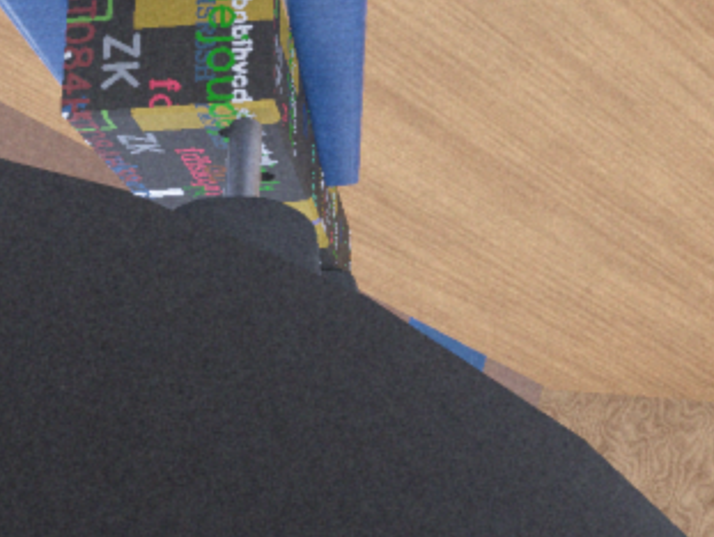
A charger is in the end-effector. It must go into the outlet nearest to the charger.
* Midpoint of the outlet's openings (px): (248, 156)
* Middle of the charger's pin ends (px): (252, 168)
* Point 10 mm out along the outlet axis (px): (248, 223)
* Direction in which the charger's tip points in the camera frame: [-0.01, -0.79, 0.62]
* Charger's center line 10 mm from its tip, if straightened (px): (253, 238)
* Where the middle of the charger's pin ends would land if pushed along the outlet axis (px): (252, 144)
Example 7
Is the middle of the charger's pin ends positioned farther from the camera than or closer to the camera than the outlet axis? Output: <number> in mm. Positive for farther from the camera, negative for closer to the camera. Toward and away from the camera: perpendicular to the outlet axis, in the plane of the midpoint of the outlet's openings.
-4.8
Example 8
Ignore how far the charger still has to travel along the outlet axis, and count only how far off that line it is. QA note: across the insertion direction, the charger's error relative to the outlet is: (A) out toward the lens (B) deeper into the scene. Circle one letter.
A
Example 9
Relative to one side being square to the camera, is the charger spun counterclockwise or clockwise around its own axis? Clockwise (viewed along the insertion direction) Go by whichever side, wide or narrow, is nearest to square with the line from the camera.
Counterclockwise
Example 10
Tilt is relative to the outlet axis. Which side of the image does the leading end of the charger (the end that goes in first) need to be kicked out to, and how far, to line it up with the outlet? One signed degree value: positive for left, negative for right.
3°
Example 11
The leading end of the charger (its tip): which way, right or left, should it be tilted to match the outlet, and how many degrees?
Left, 3°
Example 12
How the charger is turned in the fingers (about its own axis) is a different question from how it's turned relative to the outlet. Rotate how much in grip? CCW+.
+3°
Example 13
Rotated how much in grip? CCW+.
-3°
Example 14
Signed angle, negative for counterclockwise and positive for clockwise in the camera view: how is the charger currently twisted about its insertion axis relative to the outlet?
4°
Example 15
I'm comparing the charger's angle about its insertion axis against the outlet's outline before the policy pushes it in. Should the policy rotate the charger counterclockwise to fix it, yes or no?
Yes.
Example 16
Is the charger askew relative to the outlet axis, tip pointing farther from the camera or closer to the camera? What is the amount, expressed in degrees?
17 degrees farther
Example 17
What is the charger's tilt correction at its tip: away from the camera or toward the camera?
The tip needs 17° toward the camera.
